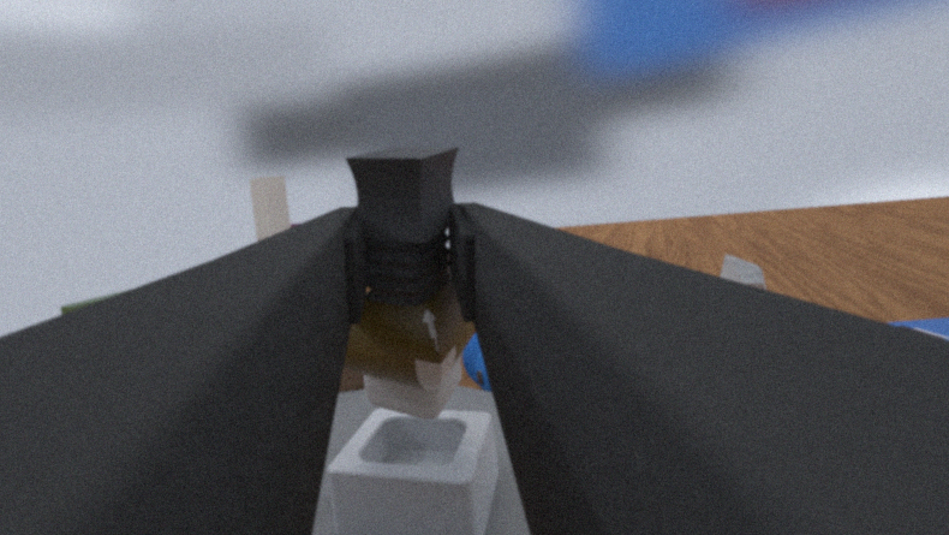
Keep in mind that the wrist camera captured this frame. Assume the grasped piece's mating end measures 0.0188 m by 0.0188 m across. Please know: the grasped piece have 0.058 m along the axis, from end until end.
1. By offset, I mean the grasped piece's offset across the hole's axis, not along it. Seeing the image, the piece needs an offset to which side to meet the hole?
The left
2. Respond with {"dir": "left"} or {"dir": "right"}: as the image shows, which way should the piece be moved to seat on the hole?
{"dir": "left"}
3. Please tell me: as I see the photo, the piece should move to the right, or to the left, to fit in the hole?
To the left
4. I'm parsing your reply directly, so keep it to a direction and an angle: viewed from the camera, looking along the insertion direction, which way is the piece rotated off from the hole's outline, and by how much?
clockwise 7°
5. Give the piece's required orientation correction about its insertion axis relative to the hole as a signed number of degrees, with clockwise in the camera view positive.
-7°
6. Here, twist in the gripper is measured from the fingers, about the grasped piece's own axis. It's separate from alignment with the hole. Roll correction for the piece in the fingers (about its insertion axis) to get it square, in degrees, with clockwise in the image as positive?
-24°
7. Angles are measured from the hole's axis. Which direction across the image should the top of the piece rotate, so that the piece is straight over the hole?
Left
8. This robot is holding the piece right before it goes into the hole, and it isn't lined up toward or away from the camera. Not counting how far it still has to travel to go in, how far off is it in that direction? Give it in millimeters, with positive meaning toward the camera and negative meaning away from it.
-4 mm
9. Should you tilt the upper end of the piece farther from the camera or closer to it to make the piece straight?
farther
